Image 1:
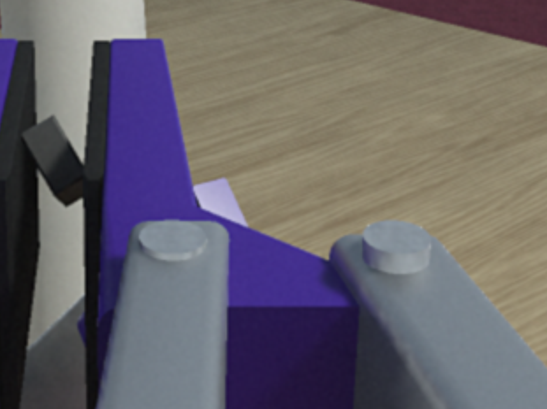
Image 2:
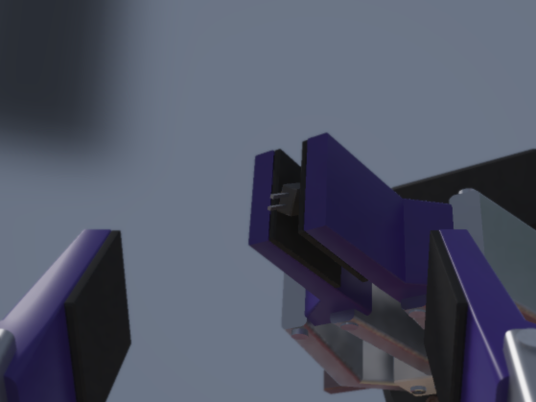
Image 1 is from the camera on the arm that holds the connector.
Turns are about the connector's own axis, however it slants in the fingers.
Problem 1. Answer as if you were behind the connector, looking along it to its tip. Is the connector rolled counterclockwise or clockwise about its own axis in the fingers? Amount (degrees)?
counterclockwise, 31 degrees
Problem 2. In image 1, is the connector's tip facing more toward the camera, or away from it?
away
